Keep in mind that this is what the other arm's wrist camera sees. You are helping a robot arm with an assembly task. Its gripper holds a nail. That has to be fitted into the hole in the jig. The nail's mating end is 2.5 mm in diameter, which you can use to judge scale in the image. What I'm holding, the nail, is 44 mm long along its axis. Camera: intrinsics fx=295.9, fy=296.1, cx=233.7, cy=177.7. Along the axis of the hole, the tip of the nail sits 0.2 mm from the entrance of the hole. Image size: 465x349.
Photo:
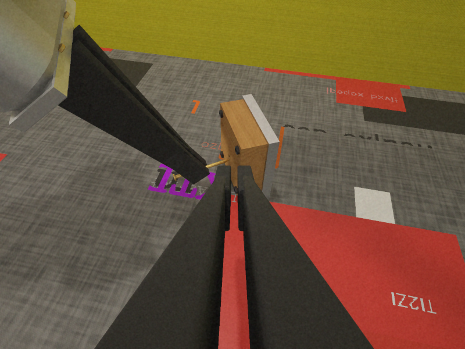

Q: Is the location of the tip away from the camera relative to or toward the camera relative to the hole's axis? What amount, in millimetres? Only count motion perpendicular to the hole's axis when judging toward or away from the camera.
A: Can't tell exactly from this view: somewhere between 11.0 mm toward and 5.0 mm away. A closer look or another angle would help.

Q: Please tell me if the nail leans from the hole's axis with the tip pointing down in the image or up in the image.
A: Up

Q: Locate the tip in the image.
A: (229, 159)

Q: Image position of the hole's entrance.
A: (229, 156)

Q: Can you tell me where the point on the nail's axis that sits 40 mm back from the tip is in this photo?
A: (178, 176)

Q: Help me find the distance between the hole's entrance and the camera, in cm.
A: 22.6 cm

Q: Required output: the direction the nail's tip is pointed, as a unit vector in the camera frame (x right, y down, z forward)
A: [0.94, -0.31, 0.15]

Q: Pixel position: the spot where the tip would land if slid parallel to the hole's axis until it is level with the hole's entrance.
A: (229, 159)

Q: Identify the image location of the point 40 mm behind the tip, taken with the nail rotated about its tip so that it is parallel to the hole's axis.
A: (177, 170)

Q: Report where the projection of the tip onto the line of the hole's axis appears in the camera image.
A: (228, 156)
